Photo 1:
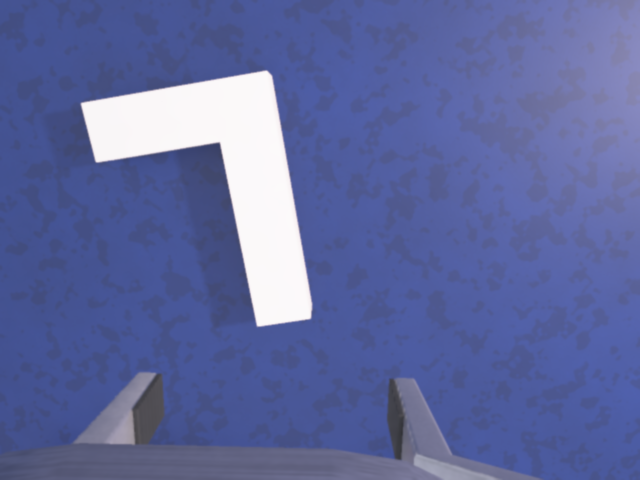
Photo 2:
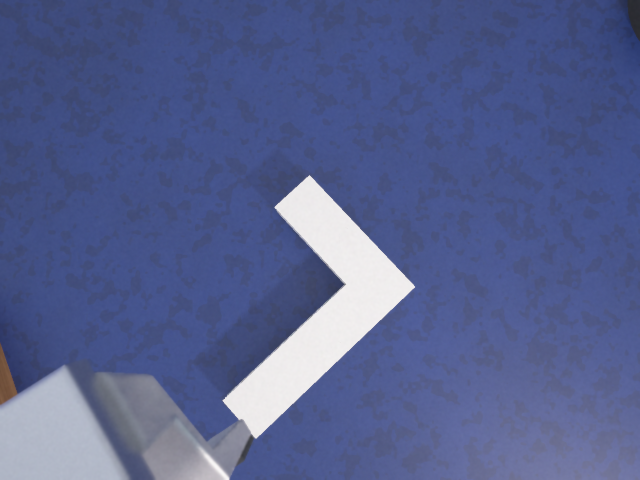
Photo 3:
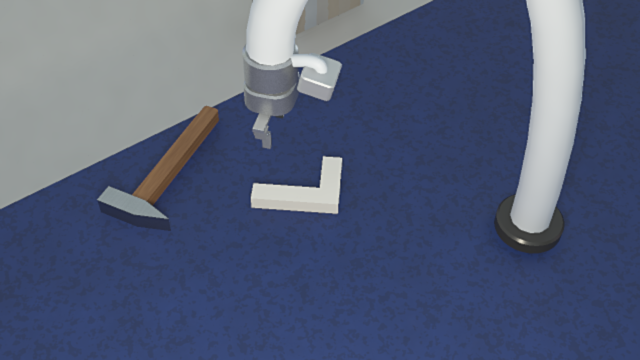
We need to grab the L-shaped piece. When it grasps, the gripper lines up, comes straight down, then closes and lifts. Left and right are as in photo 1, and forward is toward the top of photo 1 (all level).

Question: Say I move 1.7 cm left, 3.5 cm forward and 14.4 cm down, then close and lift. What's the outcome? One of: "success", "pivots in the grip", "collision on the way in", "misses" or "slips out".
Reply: success

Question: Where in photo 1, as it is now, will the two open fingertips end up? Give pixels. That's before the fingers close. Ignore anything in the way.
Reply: [220, 172] and [319, 174]

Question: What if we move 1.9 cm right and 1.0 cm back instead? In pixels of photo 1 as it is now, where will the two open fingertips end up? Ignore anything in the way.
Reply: [252, 436] and [473, 442]

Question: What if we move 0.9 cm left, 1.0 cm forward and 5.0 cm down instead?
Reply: [184, 281] and [339, 284]
